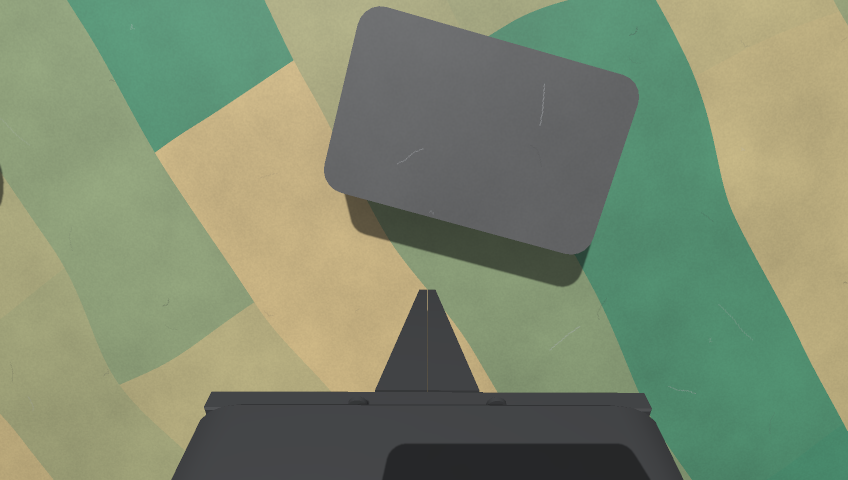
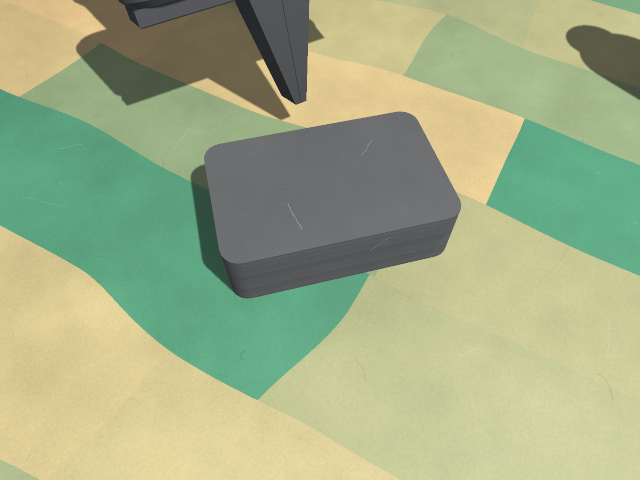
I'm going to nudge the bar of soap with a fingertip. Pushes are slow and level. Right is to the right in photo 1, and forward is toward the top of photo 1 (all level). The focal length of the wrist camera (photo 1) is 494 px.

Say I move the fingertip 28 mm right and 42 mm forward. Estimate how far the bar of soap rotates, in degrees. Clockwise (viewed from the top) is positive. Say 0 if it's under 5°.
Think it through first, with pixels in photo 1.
The push goes from (427, 306) to (510, 187).
In photo 1, it goes mostly up.
The center of mass is at (475, 136).
The push's line passes right of the center of mass.
Pushing up, right of the center of mass, turns it counterclockwise.
Answer: -21

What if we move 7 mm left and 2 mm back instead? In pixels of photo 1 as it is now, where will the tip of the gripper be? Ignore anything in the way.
(407, 311)

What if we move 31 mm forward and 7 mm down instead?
(427, 217)
